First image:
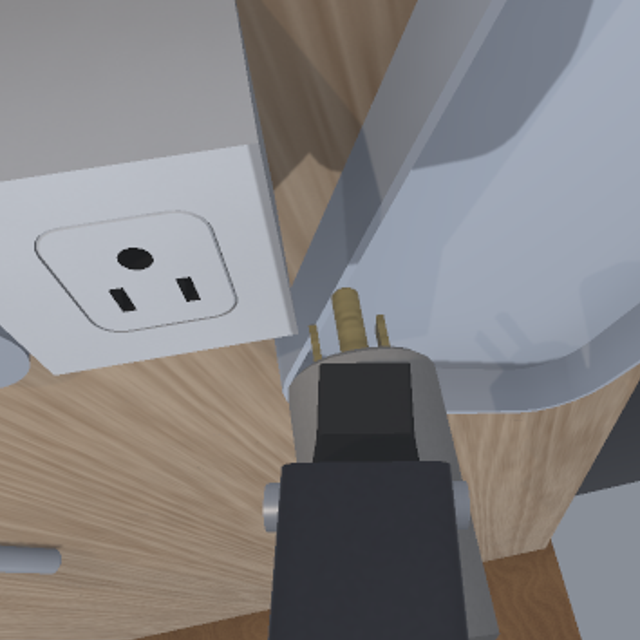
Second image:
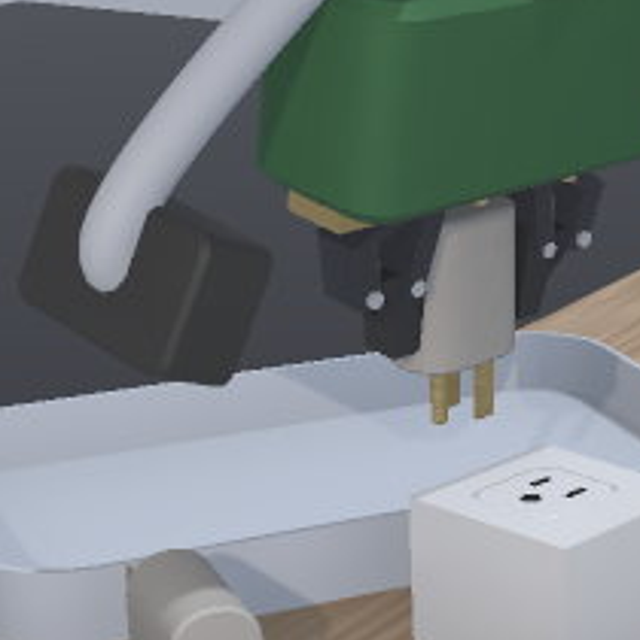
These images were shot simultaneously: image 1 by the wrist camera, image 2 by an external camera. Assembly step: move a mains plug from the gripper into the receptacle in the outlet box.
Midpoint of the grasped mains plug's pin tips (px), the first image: (345, 312)
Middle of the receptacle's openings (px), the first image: (146, 279)
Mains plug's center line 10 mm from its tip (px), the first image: (354, 359)
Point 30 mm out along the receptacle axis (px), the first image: (157, 425)
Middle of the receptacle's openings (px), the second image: (545, 492)
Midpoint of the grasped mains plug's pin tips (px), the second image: (454, 416)
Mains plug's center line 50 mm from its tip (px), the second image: (451, 243)
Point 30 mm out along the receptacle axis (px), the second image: (544, 387)
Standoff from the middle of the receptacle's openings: 13 mm
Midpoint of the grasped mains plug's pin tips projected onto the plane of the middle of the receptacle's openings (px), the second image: (455, 461)
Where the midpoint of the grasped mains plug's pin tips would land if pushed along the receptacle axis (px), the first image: (333, 253)

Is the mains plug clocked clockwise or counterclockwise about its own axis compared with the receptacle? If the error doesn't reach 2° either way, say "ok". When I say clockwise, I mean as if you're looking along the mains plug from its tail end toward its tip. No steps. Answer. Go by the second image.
ok

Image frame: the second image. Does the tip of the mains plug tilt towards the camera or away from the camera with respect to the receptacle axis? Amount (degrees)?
Away, 1°

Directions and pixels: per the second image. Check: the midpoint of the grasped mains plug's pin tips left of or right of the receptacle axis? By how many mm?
Left, 24 mm

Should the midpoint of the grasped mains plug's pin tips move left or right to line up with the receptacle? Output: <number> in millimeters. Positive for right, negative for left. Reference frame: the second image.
24

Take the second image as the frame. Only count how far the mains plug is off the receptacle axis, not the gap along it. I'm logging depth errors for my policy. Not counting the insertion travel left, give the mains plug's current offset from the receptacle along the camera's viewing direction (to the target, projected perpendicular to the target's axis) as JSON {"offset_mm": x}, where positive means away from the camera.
{"offset_mm": 25}

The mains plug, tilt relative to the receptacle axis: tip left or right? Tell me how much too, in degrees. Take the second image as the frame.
0°

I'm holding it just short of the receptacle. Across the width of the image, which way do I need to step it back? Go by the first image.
To the left.

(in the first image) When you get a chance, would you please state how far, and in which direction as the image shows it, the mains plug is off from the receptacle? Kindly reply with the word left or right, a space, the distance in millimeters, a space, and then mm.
right 35 mm

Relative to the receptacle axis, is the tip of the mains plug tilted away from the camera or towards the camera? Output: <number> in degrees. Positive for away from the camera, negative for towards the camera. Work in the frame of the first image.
0
